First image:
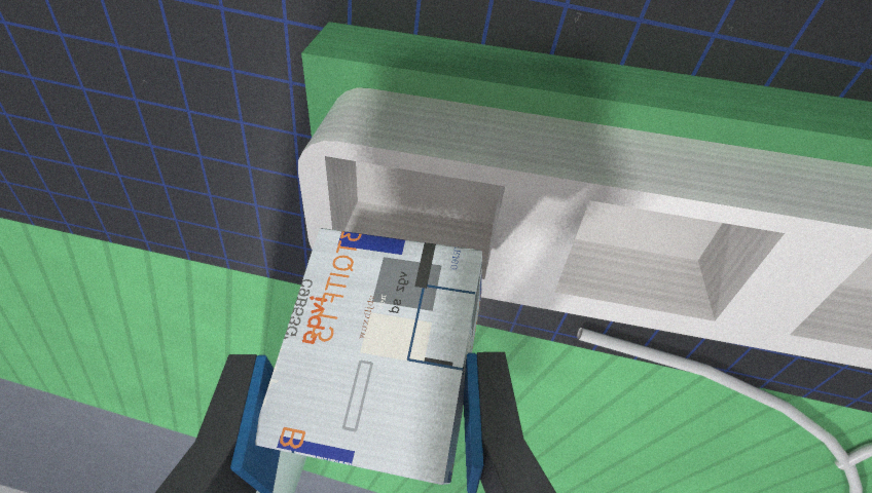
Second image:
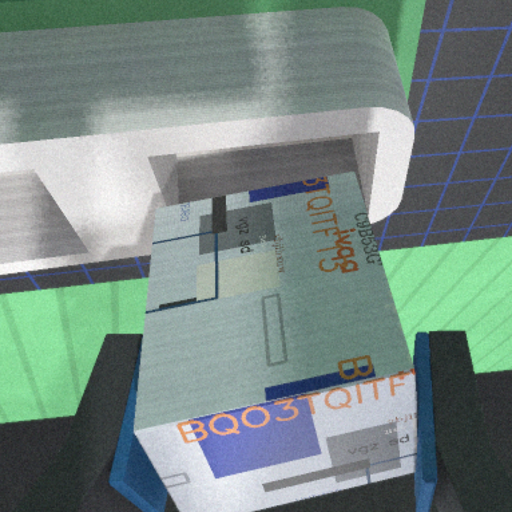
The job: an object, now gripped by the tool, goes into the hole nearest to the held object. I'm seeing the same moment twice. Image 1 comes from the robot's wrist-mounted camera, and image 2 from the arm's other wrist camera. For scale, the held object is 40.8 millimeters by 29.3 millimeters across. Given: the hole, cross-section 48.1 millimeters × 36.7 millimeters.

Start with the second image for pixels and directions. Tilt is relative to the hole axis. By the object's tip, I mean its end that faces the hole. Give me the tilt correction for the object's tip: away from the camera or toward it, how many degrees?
Toward the camera, 21°
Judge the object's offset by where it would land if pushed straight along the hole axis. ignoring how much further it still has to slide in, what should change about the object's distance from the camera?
make it farther
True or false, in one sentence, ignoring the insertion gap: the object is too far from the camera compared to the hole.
False, it is not too far from the camera.
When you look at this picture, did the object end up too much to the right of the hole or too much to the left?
left
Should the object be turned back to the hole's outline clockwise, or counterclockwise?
clockwise
